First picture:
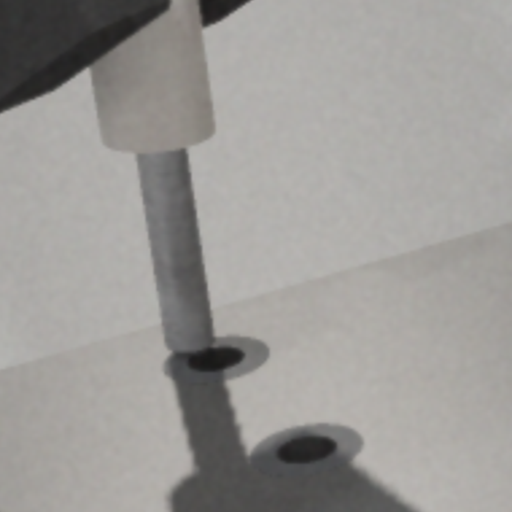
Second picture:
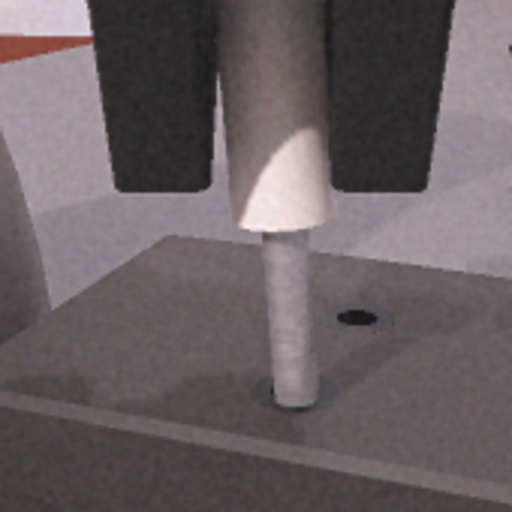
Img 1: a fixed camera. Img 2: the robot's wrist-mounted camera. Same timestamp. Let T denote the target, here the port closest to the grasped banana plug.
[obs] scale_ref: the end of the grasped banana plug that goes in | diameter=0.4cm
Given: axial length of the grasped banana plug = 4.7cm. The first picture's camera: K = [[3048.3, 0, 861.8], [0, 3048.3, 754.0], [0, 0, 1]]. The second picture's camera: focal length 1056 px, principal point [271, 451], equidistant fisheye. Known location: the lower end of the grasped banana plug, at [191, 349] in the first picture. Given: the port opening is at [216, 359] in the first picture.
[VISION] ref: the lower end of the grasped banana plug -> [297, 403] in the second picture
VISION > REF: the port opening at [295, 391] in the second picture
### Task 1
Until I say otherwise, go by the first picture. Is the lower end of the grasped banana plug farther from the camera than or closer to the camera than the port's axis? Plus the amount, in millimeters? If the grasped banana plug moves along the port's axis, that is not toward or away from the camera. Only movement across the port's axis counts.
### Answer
2 mm farther

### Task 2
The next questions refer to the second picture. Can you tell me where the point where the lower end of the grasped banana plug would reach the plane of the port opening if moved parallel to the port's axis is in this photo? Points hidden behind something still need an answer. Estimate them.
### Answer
[297, 405]

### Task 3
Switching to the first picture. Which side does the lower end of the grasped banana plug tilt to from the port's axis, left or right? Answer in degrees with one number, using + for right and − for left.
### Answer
-3.4

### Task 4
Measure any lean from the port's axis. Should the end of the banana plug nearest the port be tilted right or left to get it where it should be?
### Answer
right

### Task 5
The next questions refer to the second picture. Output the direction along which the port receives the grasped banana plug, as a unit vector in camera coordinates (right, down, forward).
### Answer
[0.00, 0.87, 0.49]

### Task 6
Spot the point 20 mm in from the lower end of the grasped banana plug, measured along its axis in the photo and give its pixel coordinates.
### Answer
[282, 193]

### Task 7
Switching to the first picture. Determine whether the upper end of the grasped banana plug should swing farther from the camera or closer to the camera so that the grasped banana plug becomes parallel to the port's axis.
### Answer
closer

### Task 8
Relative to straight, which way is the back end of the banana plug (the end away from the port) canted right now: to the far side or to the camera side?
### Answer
Far side

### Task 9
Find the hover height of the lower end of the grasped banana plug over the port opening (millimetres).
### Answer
0

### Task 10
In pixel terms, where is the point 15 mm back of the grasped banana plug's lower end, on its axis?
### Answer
[164, 171]

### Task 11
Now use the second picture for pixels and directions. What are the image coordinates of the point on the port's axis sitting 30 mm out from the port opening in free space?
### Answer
[298, 74]

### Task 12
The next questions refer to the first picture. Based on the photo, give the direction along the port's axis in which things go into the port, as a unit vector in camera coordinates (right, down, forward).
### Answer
[0.08, 0.84, 0.54]

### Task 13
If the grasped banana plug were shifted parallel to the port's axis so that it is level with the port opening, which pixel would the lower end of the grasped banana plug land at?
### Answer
[192, 352]

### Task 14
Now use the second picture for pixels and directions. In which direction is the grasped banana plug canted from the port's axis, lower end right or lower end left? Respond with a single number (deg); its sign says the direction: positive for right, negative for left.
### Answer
+4.2
